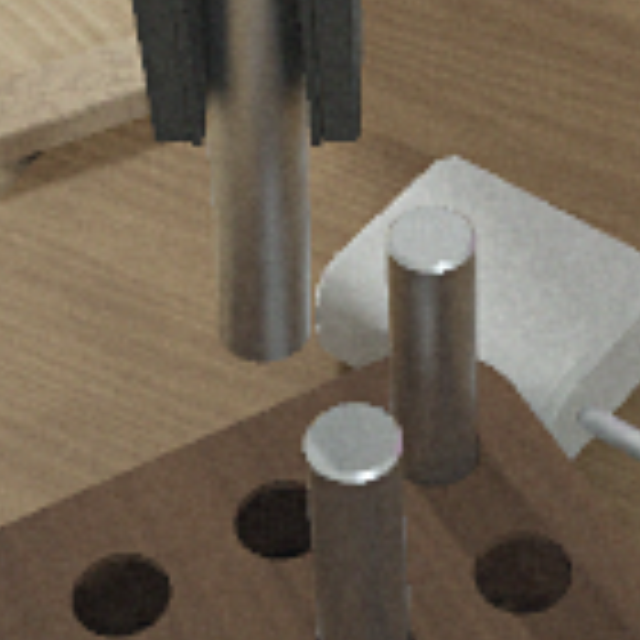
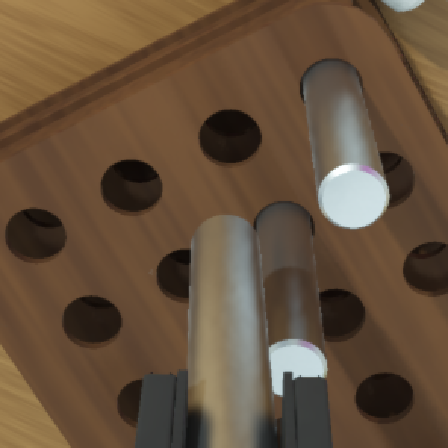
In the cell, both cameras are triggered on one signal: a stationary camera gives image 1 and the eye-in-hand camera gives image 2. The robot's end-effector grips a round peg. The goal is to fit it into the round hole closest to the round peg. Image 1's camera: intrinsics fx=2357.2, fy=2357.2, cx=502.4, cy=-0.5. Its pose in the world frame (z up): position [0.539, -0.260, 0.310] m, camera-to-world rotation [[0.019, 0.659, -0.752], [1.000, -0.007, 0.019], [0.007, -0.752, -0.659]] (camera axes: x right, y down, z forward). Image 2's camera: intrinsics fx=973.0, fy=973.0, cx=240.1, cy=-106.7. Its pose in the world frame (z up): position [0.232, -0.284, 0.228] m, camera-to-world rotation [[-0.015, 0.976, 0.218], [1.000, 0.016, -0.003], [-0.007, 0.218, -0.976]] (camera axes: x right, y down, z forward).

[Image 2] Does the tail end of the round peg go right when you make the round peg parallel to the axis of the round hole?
No
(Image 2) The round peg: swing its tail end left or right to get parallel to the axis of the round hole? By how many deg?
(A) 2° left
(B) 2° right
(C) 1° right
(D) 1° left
A
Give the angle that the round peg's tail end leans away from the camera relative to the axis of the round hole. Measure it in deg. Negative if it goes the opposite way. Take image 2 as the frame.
-1
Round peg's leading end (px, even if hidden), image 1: (264, 331)
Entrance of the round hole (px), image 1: (282, 519)
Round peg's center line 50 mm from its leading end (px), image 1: (256, 49)
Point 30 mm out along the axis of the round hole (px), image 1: (270, 385)
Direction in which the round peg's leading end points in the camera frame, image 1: [-0.05, 0.76, 0.64]
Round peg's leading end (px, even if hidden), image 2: (225, 243)
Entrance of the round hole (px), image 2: (230, 138)
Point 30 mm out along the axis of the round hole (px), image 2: (227, 211)
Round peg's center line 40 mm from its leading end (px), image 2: (229, 401)
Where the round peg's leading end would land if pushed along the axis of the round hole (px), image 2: (229, 138)
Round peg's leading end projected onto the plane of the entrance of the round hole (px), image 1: (281, 518)
